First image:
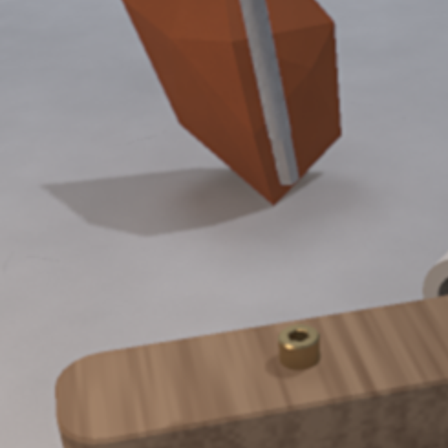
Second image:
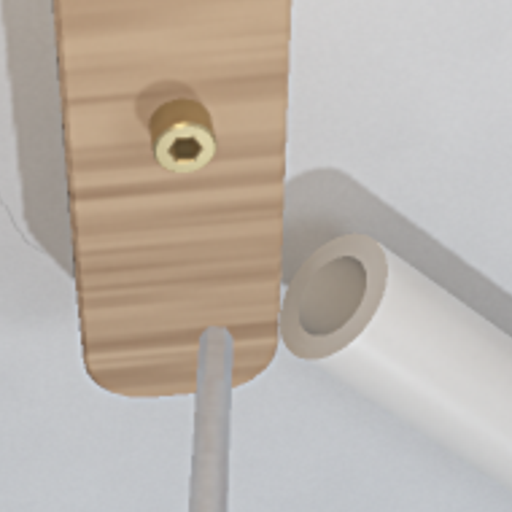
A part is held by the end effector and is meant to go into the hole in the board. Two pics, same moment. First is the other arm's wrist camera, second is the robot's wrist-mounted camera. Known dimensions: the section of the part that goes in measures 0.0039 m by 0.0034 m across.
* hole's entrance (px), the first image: (298, 335)
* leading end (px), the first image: (289, 179)
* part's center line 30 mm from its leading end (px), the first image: (258, 30)
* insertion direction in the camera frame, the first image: [0.05, 0.80, 0.60]
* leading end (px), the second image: (216, 337)
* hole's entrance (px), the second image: (185, 149)
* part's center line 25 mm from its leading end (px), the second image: (209, 486)
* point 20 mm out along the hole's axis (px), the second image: (205, 251)
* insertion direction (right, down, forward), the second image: [-0.06, -0.64, 0.76]
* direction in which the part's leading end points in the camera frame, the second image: [0.11, -0.53, 0.84]
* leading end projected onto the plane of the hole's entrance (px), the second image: (179, 149)
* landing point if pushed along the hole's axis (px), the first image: (298, 337)
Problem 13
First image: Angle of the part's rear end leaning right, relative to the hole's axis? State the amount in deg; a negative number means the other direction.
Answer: -6.7
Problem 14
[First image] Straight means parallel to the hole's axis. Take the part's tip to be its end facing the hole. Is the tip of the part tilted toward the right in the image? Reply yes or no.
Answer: yes
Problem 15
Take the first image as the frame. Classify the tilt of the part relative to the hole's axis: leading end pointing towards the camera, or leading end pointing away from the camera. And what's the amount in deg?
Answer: away, 11.1 degrees
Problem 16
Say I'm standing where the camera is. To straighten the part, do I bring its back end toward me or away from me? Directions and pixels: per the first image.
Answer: Away
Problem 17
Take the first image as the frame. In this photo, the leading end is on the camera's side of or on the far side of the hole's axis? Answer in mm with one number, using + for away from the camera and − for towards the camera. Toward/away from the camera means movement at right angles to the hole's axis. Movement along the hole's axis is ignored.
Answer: -1
